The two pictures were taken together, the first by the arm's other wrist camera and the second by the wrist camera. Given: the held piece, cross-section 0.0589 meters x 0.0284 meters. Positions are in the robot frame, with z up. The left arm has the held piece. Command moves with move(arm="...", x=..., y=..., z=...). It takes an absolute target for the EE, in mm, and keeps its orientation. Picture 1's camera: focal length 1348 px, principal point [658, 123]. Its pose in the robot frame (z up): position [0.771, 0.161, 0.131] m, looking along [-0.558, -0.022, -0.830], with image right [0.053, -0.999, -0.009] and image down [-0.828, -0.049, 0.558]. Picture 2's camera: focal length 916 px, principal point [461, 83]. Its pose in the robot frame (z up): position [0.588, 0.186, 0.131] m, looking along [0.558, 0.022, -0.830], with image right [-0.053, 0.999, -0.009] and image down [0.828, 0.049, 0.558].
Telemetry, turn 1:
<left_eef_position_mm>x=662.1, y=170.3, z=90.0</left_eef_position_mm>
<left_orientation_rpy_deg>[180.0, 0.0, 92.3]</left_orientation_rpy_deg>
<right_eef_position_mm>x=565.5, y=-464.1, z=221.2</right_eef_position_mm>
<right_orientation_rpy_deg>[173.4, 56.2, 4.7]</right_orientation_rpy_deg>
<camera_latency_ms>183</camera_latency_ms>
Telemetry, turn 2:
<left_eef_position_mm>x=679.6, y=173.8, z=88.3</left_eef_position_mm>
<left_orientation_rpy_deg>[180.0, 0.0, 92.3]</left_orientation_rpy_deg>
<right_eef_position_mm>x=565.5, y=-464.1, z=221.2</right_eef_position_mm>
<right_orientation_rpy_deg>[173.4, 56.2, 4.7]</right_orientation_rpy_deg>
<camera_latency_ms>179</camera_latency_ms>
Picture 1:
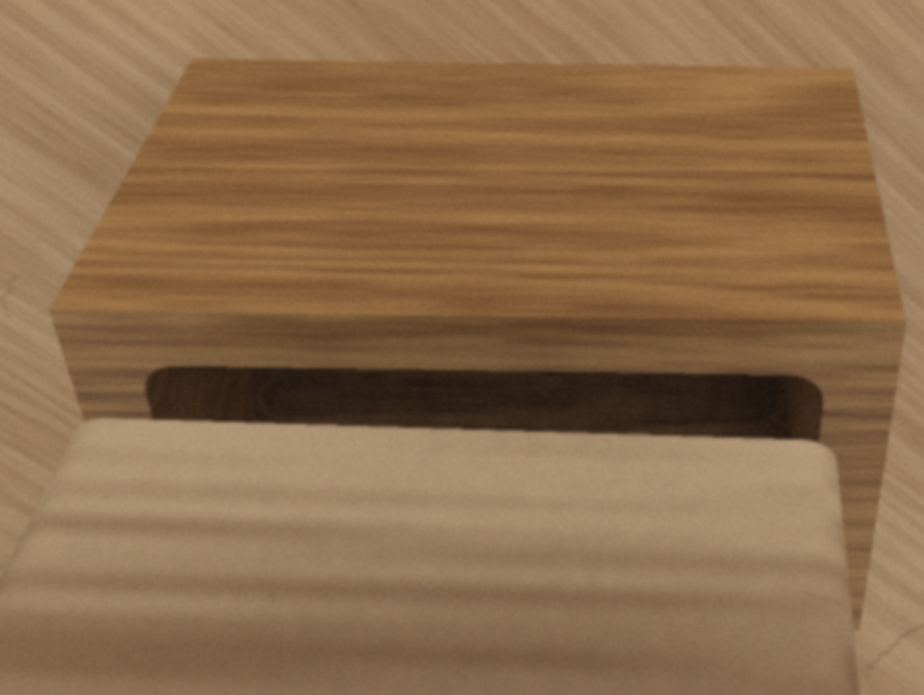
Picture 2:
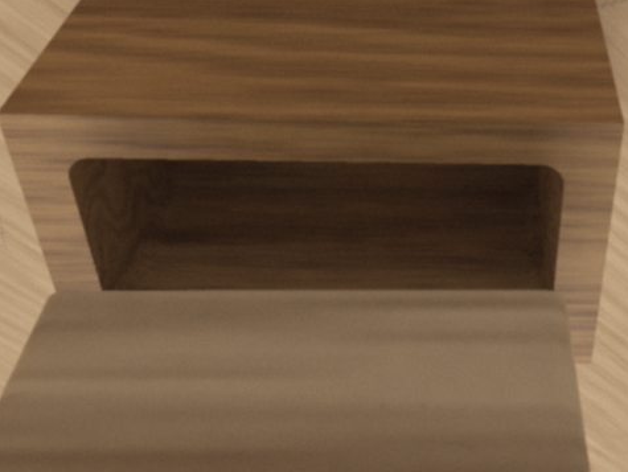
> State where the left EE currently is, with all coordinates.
x=679.6, y=173.8, z=88.3
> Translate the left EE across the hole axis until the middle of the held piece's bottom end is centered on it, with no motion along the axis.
move(arm="left", x=672.3, y=173.2, z=88.3)
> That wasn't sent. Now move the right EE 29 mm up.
move(arm="right", x=565.5, y=-464.1, z=250.2)
